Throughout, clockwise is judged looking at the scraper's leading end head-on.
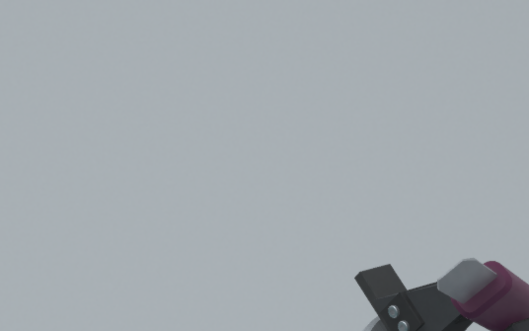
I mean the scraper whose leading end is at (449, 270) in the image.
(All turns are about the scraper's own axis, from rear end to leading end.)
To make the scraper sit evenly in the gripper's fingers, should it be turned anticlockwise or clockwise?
clockwise
